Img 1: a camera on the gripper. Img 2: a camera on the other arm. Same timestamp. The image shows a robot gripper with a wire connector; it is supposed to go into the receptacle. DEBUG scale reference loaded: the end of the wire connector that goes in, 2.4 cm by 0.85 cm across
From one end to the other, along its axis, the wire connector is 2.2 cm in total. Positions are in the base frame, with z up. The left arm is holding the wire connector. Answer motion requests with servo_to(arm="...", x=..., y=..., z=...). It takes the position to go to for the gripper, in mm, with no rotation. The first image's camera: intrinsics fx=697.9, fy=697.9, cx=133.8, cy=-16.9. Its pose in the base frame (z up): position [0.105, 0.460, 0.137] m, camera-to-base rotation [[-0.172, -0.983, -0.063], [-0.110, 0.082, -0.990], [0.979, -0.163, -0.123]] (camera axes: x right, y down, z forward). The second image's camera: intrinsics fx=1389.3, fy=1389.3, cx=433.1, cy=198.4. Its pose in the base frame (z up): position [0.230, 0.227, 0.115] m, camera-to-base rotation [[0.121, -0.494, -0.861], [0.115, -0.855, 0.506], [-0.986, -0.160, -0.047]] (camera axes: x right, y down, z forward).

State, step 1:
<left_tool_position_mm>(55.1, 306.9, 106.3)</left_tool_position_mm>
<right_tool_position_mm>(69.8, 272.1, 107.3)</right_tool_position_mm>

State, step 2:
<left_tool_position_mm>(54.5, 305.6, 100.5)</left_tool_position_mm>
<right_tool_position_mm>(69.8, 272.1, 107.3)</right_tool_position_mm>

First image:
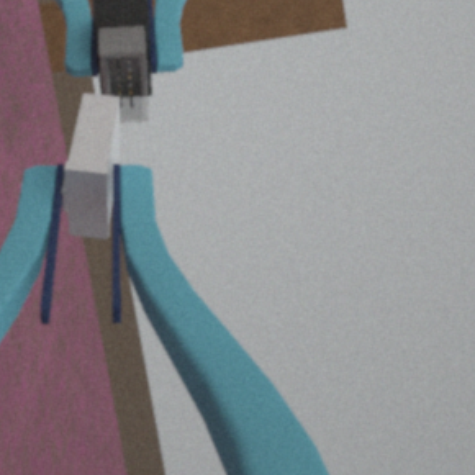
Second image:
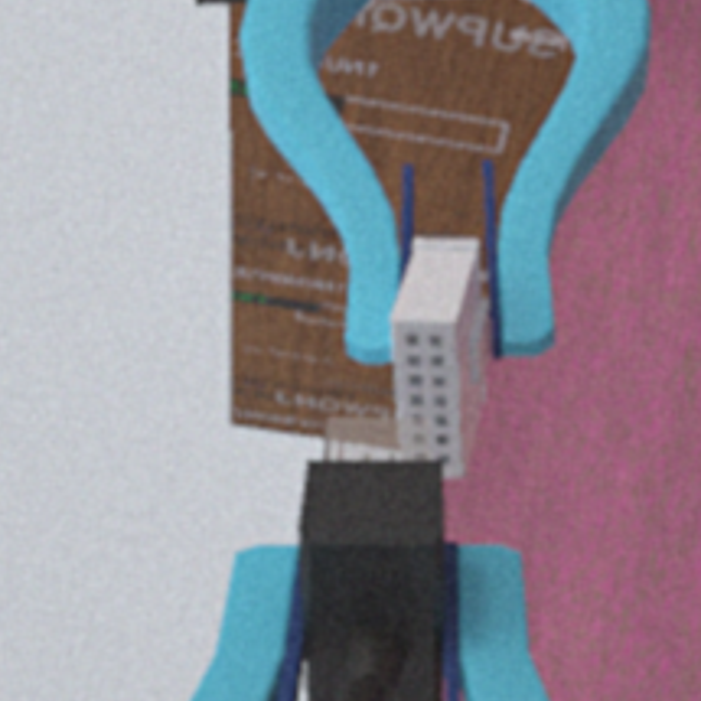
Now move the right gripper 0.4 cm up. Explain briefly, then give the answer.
Now at (69.8, 272.1, 107.3)
Move by (0.0, 0.0, 4.0)
x: 69.8 + 0.0 = 69.8
y: 272.1 + 0.0 = 272.1
z: 107.3 + 4.0 = 111.3
Final answer: servo_to(arm="right", x=69.8, y=272.1, z=111.3)
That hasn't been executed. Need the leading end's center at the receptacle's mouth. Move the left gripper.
servo_to(arm="left", x=59.1, y=288.8, z=104.9)
